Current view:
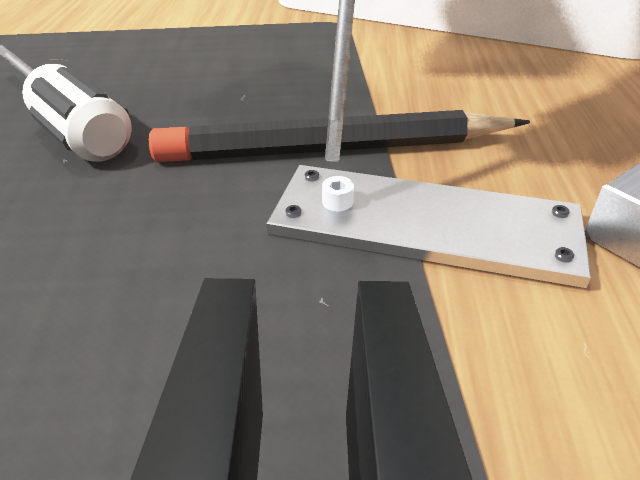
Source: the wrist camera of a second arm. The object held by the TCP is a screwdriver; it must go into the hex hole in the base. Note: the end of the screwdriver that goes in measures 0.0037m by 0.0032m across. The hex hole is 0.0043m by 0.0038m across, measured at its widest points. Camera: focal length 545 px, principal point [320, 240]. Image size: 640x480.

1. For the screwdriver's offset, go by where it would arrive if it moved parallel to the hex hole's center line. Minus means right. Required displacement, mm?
-1.6 mm
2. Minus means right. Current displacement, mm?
1.6 mm
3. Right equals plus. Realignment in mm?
1.6 mm
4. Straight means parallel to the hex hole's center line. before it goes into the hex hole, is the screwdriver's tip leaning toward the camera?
yes
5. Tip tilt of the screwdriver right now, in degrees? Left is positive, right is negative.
+5°
